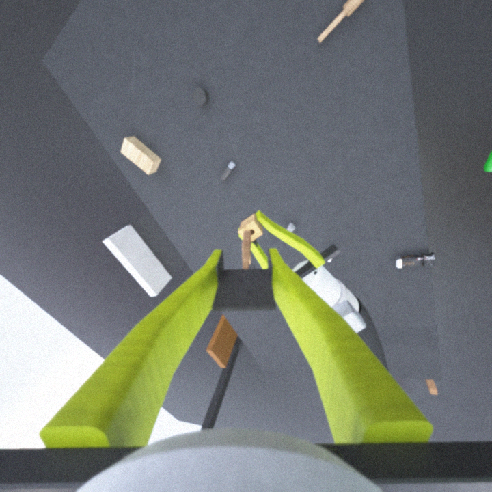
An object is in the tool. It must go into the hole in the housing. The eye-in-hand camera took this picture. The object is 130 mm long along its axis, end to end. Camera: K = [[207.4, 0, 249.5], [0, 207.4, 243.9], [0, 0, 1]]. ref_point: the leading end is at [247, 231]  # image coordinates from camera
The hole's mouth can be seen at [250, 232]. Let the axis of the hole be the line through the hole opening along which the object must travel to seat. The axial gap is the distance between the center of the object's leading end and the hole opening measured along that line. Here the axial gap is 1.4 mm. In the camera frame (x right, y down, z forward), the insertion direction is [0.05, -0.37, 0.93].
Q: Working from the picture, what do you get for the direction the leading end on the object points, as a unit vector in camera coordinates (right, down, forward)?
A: [0.00, -0.34, 0.94]
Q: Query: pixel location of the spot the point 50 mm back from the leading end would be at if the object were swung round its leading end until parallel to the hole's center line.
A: [243, 249]
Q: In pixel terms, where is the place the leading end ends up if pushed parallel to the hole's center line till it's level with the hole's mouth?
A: [247, 230]
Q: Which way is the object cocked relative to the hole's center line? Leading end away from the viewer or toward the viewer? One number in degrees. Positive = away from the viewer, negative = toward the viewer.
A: 2
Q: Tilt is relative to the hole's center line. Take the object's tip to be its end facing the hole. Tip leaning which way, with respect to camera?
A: Away from the camera.
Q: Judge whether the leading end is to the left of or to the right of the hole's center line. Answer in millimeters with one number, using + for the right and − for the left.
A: -3.6
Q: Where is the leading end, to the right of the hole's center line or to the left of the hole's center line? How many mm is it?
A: left, 3.6 mm
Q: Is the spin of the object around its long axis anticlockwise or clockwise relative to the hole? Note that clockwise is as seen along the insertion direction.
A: clockwise
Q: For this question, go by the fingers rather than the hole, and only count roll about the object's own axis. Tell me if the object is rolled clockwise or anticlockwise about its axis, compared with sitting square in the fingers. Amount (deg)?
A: Unclear from this view: somewhere between 12° clockwise and 21° anticlockwise. I'd look again from closer, or from another side.
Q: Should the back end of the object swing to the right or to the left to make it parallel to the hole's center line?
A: left
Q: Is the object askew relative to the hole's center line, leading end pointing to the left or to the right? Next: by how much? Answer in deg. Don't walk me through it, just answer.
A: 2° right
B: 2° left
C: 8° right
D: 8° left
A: B
